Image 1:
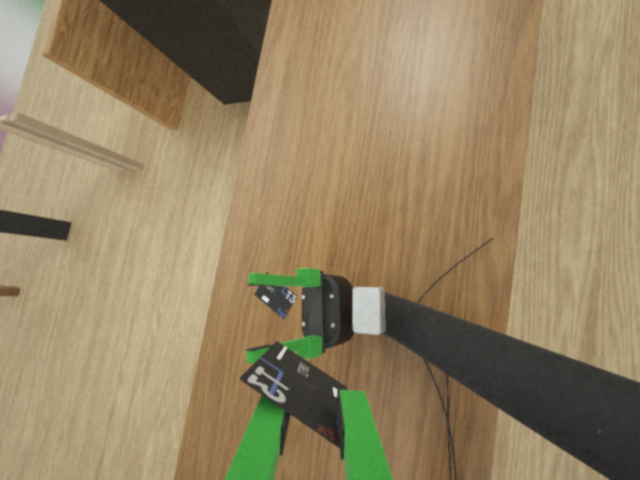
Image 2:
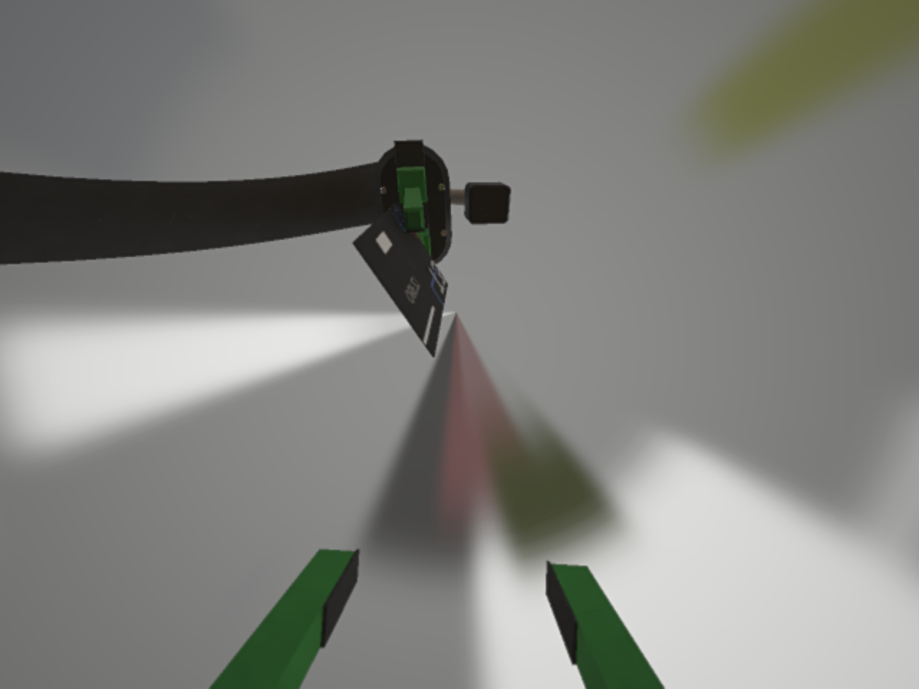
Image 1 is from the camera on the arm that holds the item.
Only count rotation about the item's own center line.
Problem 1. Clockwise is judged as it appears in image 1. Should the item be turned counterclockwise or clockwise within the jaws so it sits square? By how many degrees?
counterclockwise, 28.2°
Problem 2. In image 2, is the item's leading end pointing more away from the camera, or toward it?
toward
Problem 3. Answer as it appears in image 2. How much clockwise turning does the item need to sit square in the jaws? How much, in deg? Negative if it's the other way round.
+28.2
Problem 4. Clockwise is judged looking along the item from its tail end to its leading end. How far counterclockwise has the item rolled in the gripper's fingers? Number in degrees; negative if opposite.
-28.2
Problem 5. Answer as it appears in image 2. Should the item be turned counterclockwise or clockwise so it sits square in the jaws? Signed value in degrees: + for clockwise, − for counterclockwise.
+28.2
